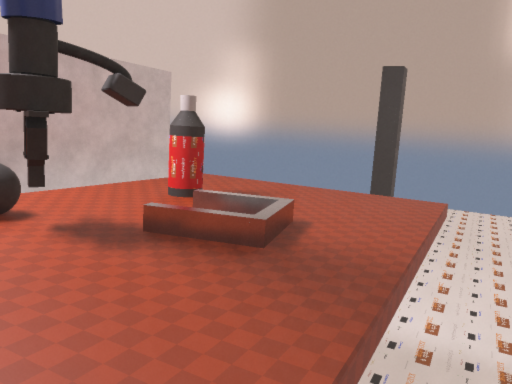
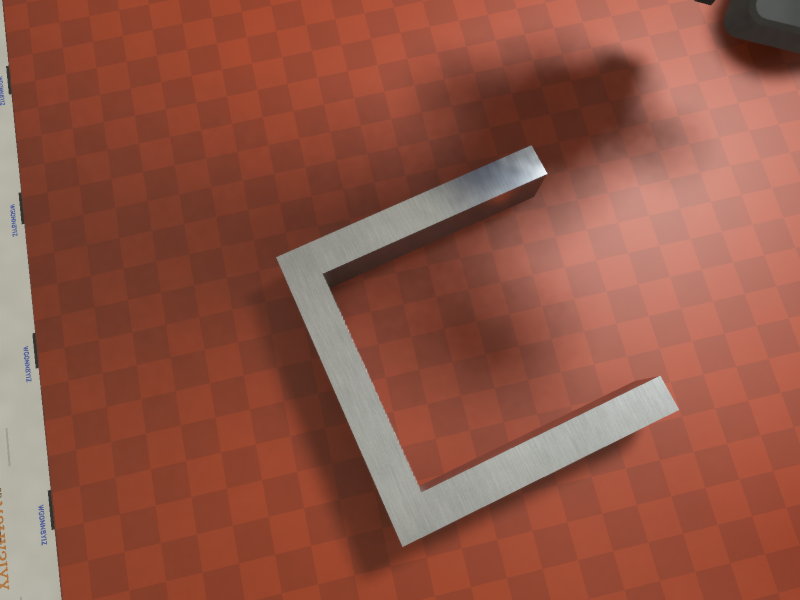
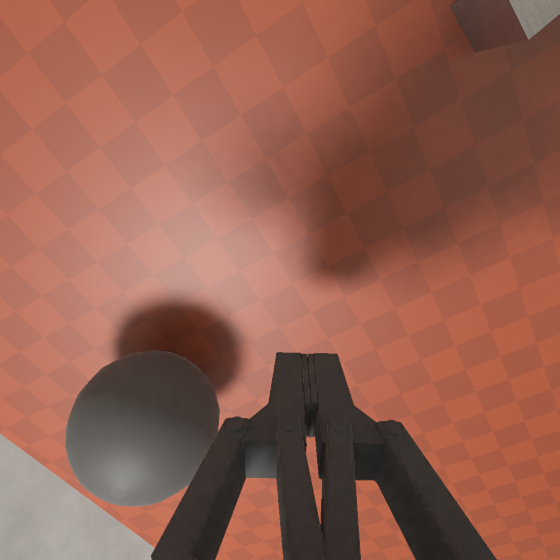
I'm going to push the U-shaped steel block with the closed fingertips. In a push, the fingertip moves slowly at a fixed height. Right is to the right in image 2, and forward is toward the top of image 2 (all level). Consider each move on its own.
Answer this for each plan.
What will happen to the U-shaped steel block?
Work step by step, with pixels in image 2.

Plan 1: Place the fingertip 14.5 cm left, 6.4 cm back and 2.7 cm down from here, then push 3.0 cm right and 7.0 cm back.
Center of mass: (436, 350)
Path: (428, 119) to (484, 237)
Looking along the push, its line passes 4.8 cm left of the center of mass.
Pushing on the left turns it clockwise.
Answer: It slides, and turns clockwise by about 15° (seen from above).

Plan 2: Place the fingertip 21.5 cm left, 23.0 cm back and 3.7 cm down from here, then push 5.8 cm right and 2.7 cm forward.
Center of mass: (436, 350)
Path: (297, 417) to (407, 366)
The line of the push goes through the center of mass.
That leaves almost no lever to turn it.
Answer: It slides along with almost no turn.
